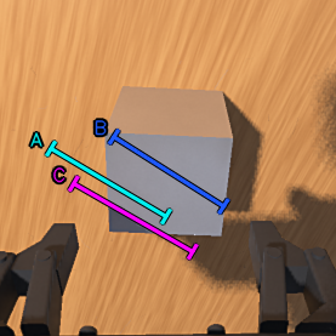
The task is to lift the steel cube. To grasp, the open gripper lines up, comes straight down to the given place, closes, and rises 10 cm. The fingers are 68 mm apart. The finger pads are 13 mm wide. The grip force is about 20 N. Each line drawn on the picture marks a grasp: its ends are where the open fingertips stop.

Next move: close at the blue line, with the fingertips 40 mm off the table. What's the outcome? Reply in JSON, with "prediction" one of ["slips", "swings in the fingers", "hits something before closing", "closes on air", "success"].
{"prediction": "hits something before closing"}
